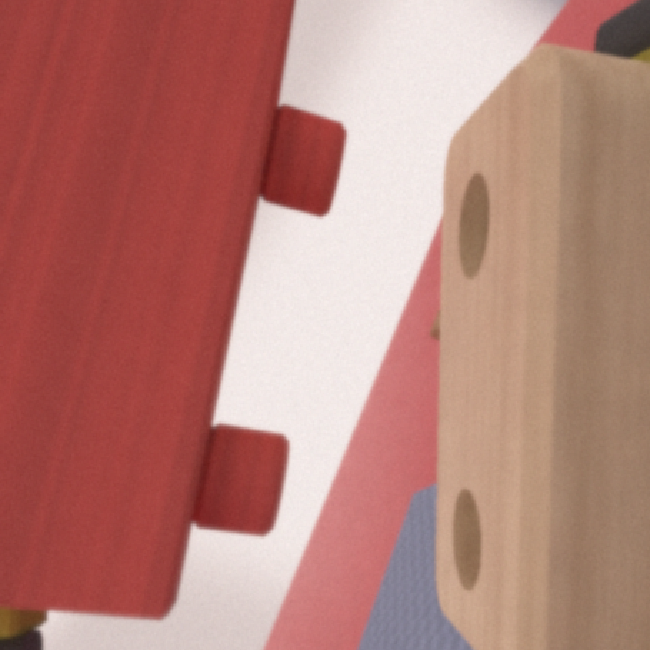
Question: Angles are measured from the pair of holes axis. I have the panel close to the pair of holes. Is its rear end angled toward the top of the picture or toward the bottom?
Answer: Top
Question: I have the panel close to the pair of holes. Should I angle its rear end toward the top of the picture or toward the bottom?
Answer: Bottom
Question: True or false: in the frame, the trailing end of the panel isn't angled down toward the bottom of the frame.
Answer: True
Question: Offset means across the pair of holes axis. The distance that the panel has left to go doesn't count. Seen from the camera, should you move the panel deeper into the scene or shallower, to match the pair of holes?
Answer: Shallower
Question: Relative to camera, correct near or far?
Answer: Near
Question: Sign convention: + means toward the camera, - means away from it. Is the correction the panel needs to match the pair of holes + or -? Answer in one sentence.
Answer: The correction is +.
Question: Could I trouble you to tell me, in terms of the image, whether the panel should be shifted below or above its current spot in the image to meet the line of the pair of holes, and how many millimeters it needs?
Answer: Below, 5 mm
